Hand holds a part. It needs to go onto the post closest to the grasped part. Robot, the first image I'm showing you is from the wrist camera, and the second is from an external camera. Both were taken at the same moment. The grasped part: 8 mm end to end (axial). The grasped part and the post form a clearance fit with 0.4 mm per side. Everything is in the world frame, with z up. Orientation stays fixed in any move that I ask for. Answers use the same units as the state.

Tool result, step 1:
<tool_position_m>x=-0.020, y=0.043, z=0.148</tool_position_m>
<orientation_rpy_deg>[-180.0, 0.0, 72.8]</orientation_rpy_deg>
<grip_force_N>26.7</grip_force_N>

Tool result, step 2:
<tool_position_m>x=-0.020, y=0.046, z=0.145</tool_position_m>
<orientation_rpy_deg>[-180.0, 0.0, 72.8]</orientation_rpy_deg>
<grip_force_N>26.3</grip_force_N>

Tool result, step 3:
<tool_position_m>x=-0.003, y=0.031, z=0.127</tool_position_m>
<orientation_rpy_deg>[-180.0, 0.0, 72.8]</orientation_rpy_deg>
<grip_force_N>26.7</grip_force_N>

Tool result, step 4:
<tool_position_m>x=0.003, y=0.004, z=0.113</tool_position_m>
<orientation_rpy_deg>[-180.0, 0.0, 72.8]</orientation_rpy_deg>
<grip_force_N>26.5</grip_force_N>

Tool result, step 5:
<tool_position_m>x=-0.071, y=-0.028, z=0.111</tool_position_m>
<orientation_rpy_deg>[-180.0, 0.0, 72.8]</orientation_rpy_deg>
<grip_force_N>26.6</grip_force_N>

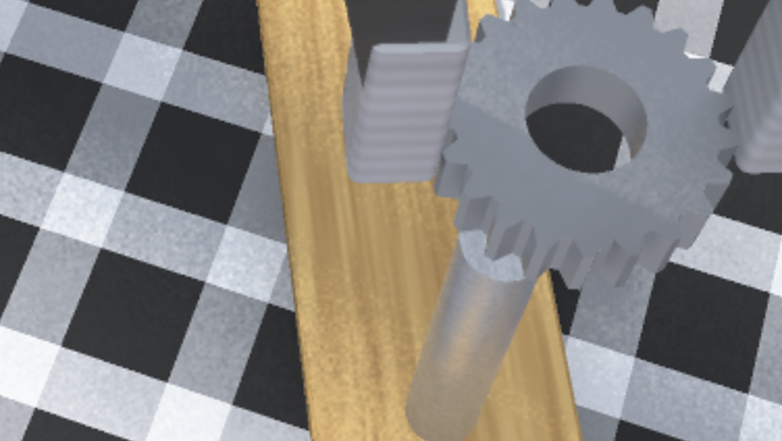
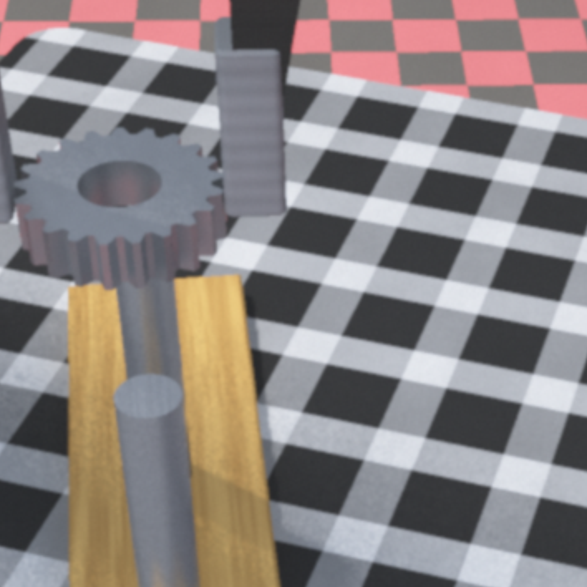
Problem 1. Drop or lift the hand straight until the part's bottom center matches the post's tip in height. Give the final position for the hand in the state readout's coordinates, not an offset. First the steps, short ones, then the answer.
Now at x=-0.071, y=-0.028, z=0.111
Move by x=0.000, y=0.000, z=-0.038
x: -0.071 + 0.000 = -0.071
y: -0.028 + 0.000 = -0.028
z: 0.111 - 0.038 = 0.073
Answer: x=-0.071, y=-0.028, z=0.073
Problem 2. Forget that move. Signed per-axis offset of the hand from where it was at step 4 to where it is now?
x=-0.074, y=-0.032, z=-0.002
